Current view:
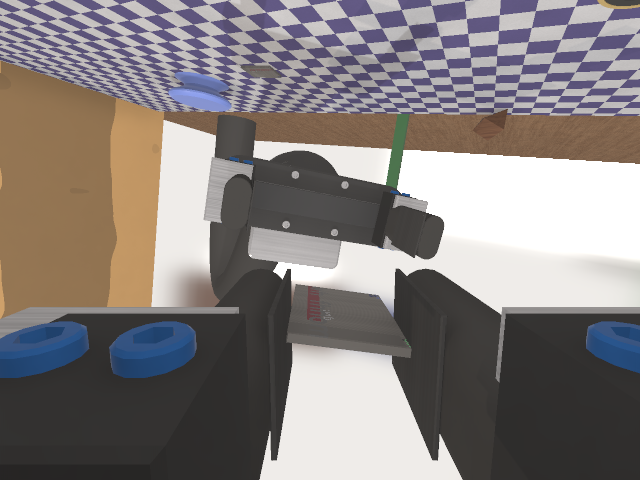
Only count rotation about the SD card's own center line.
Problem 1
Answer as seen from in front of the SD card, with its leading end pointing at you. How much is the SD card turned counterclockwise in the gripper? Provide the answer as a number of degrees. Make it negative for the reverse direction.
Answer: 8

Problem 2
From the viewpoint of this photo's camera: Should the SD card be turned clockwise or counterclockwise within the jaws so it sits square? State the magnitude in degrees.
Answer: Counterclockwise, 8 deg

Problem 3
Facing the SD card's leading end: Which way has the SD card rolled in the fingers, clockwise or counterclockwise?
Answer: Counterclockwise

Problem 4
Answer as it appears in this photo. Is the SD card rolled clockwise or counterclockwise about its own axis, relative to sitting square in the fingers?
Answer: Clockwise
